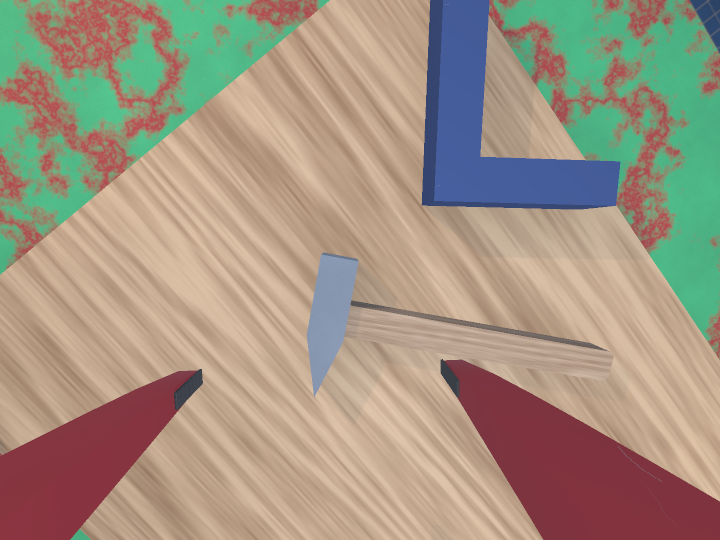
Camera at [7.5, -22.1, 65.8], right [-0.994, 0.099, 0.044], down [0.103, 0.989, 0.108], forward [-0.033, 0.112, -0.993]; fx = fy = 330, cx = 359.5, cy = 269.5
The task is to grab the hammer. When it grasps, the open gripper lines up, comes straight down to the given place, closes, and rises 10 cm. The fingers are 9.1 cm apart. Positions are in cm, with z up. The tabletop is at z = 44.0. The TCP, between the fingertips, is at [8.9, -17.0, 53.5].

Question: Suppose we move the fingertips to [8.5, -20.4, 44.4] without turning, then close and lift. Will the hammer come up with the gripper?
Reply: Yes

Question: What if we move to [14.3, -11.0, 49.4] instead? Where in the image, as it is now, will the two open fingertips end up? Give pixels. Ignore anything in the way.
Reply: [147, 463] and [324, 454]

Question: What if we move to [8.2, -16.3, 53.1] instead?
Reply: [226, 385] and [454, 376]

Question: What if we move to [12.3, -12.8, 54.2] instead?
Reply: [118, 501] and [364, 487]

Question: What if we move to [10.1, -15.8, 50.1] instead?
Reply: [210, 371] and [396, 363]
